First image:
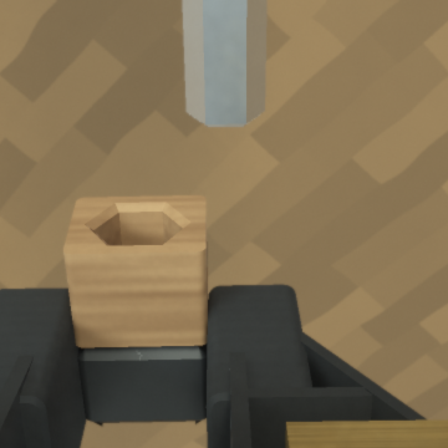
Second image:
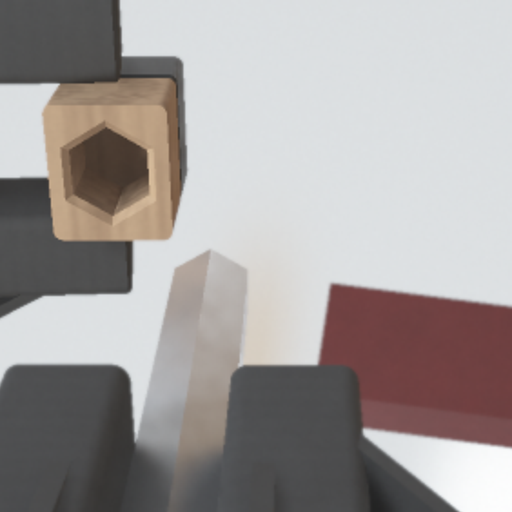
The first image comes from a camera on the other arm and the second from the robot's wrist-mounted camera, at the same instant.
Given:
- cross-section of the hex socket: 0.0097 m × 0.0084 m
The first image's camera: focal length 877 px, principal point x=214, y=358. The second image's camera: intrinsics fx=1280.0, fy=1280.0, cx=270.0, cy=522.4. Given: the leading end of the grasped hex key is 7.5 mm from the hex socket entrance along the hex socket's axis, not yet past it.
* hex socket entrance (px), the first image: x=137, y=223
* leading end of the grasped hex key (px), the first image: x=225, y=115
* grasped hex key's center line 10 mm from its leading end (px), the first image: x=224, y=24
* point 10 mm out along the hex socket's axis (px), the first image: x=131, y=133
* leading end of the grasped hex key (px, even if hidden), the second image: x=211, y=286
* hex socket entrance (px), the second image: x=108, y=174
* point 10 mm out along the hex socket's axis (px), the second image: x=96, y=205
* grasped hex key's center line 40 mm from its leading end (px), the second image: x=182, y=477
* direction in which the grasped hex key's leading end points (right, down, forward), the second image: [0.02, -0.54, 0.84]
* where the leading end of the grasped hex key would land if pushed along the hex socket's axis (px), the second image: x=215, y=261
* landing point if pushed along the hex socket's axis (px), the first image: x=226, y=177
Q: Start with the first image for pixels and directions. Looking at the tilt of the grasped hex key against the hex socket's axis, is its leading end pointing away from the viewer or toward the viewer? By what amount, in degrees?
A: 0°
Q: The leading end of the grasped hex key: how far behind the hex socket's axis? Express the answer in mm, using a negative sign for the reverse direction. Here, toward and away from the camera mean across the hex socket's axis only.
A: +10.8
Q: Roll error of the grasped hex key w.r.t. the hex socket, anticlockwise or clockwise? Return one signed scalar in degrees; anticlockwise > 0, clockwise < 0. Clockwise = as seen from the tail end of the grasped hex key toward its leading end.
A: -1
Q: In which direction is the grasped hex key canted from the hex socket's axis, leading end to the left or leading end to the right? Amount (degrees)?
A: 0°
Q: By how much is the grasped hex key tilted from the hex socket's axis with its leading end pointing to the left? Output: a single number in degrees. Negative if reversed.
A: 0
